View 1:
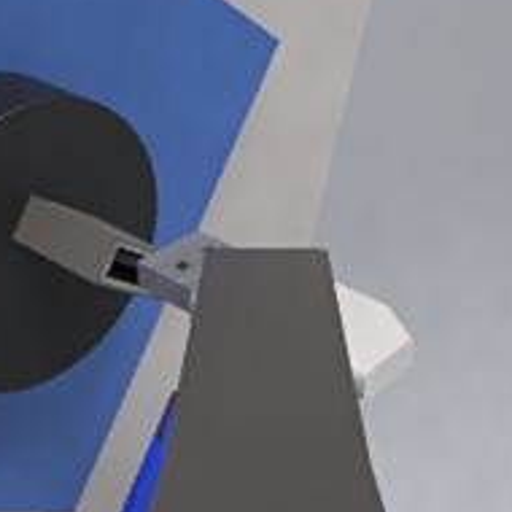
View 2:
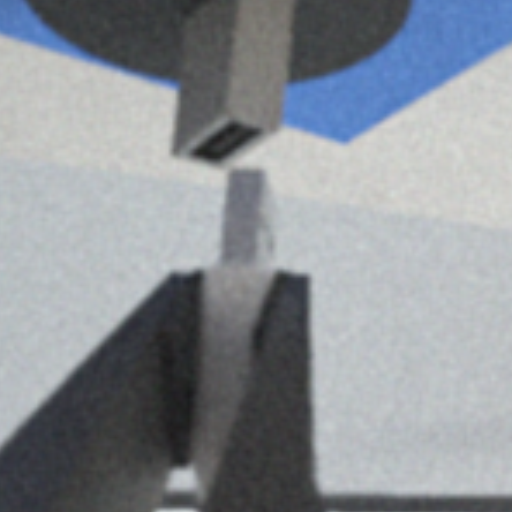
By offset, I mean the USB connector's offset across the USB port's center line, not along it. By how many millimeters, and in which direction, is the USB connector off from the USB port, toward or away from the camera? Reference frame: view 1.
2 mm toward the camera

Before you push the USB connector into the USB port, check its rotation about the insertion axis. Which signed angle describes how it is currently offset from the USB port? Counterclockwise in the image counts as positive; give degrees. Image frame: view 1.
+37°

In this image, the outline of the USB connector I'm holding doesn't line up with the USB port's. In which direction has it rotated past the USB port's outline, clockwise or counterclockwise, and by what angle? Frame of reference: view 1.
Counterclockwise, 37°.

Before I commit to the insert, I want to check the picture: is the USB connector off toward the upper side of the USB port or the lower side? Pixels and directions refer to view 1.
It's off toward the upper side in the picture.
